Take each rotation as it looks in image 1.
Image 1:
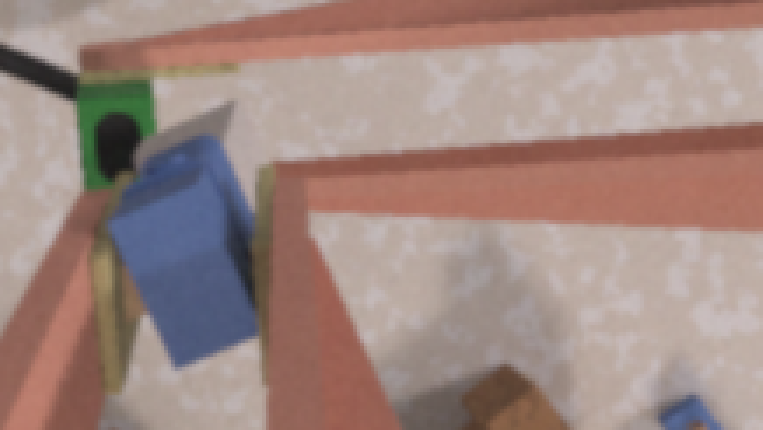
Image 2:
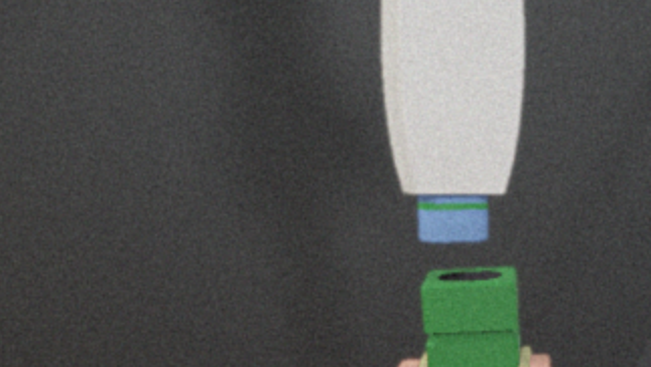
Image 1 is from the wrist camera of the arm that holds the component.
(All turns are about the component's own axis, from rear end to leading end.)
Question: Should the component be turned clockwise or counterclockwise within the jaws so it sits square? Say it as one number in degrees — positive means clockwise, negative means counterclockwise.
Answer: 20

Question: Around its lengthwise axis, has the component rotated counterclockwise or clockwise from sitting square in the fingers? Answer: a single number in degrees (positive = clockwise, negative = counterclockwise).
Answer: -20
